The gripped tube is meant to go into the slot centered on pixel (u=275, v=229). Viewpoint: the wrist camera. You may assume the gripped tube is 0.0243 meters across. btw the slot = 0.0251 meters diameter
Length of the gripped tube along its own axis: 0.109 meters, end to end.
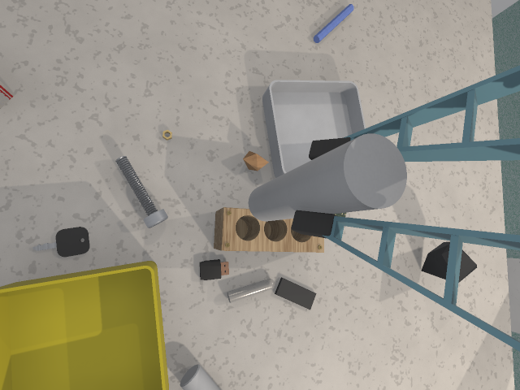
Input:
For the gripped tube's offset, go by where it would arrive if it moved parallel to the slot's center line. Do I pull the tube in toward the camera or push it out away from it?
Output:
Push it out away from the camera, 38 mm.
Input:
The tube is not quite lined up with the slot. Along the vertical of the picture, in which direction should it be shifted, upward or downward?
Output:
Downward
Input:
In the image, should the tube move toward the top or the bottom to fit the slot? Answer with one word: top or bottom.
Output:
bottom
